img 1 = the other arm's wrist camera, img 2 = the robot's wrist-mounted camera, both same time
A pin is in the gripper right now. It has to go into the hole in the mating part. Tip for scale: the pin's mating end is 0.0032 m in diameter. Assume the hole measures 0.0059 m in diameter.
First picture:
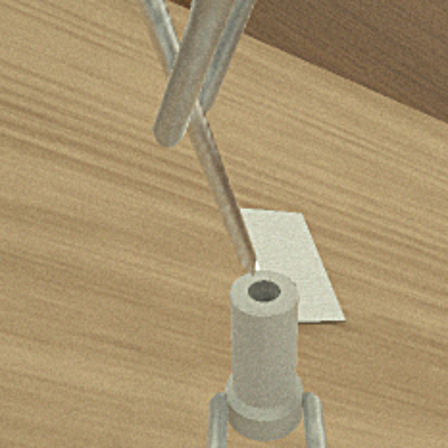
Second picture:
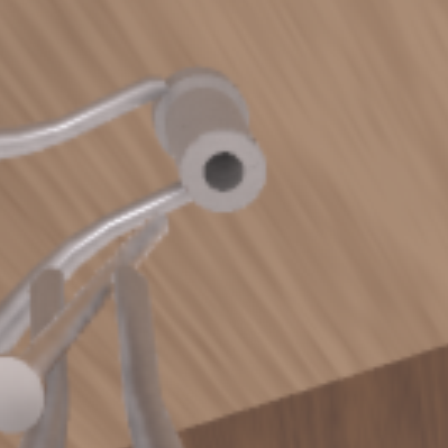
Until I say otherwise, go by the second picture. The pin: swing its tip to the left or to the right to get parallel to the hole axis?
left

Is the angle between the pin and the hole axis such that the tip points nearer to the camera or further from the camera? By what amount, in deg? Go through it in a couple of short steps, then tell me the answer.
Tip at (164, 216)
50 mm back along its center line: (58, 336)
If it were straight, that would be at (213, 392)
The difference has a component of 91.0 px nearer to the camera
At about 9.46 px/mm, that's 91.0 / 9.46 = 9.6 mm
Its rear end leans asin(9.6 / 50) = 11° that way, so its tip points further from the camera
So: further, 11°

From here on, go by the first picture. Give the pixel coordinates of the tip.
(253, 274)

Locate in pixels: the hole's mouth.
(264, 291)

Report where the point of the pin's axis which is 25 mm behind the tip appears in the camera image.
(214, 171)

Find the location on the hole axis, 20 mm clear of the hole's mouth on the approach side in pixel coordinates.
(264, 199)

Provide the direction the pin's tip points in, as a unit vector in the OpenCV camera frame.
[0.23, 0.66, 0.71]

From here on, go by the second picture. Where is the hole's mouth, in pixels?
(223, 171)

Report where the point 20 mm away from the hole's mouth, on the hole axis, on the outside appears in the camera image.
(245, 221)

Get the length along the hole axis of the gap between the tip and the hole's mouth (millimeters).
11.9 mm

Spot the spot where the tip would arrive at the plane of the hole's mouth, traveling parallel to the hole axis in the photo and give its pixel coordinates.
(156, 186)

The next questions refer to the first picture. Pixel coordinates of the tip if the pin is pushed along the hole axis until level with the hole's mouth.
(253, 329)
